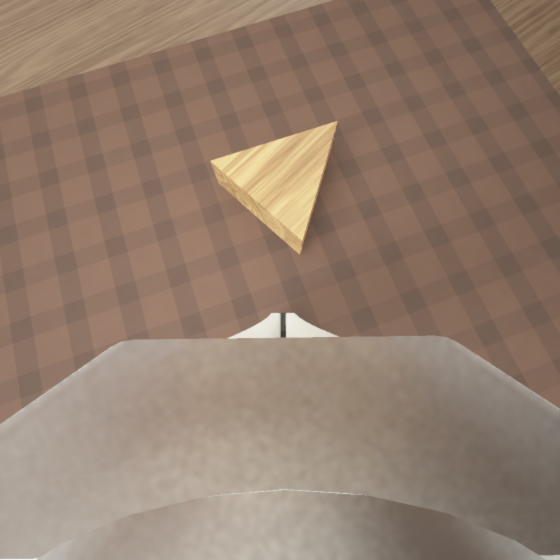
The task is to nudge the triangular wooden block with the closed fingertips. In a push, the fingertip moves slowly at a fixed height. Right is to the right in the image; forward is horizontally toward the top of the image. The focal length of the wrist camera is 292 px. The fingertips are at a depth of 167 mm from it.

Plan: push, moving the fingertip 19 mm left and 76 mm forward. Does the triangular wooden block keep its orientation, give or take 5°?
No
